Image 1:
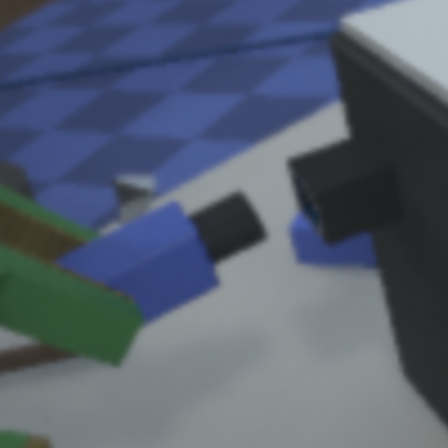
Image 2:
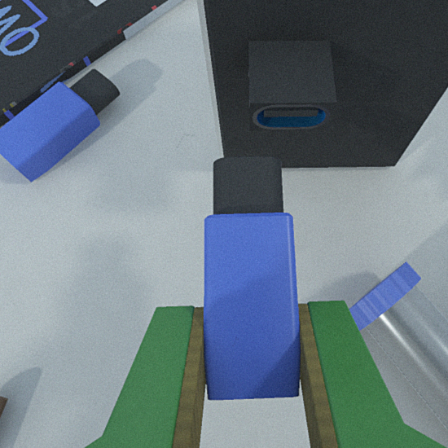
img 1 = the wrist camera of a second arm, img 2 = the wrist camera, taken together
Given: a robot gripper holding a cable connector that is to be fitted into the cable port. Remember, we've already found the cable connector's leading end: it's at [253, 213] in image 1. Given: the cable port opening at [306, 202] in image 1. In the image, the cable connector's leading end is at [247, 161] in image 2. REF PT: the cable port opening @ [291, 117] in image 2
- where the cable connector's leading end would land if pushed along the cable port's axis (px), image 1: [294, 198]
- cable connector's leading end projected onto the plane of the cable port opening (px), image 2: [246, 125]
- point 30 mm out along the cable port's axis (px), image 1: [133, 264]
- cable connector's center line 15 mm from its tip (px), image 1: [175, 253]
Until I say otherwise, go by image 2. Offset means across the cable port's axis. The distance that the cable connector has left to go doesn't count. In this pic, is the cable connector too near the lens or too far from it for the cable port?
Too far
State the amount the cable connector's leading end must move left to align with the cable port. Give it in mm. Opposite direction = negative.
-8
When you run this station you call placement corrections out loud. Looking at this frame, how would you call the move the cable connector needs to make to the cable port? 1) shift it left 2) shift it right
2
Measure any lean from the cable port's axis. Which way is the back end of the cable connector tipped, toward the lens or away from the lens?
Away from the lens
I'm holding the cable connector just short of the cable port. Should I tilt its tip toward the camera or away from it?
Away from the camera.
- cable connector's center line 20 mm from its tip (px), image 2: [250, 276]
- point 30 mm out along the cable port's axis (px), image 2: [301, 286]
